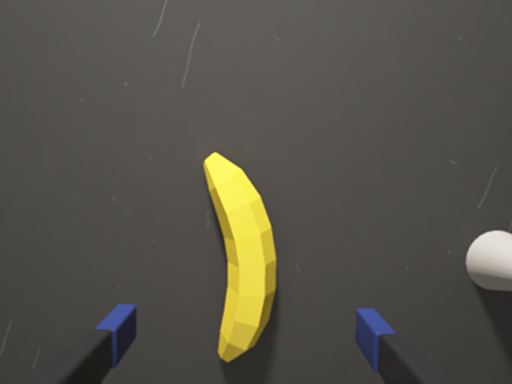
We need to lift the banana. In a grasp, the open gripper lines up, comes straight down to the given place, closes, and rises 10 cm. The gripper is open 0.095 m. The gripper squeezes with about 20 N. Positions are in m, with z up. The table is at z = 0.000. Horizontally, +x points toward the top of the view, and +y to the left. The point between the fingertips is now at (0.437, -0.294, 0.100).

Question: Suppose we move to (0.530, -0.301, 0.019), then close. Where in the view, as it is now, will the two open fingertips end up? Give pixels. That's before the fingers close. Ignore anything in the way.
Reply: (187, 128) and (328, 132)

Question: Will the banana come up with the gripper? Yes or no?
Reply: No
